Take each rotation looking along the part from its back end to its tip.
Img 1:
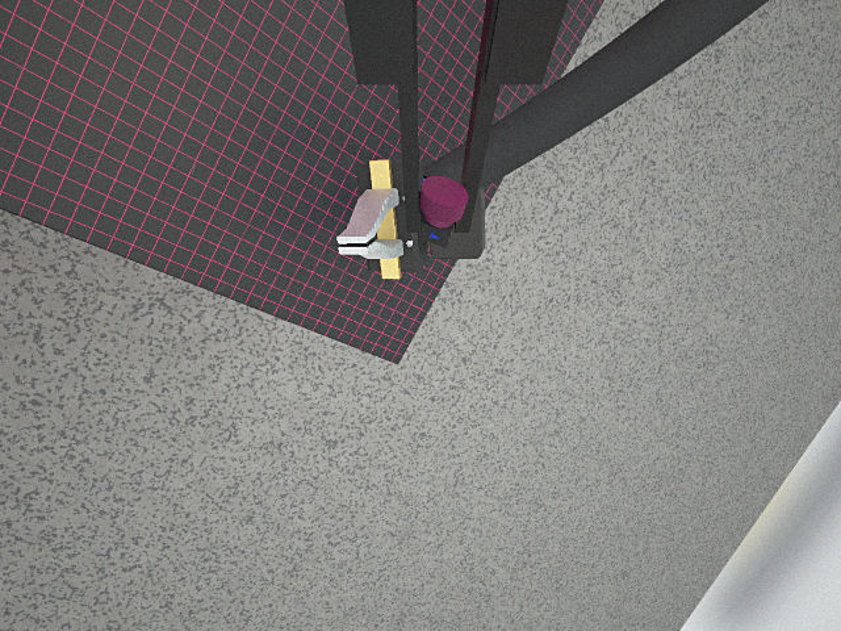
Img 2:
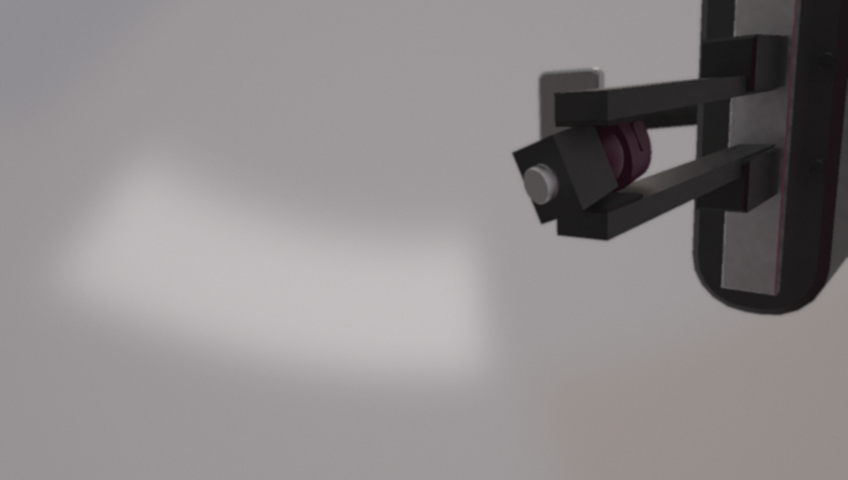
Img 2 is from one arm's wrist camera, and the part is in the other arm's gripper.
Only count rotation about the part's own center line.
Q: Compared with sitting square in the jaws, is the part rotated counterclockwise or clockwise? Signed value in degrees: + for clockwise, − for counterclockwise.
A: 21
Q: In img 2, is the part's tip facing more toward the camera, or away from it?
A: toward
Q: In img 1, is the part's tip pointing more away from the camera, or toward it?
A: away
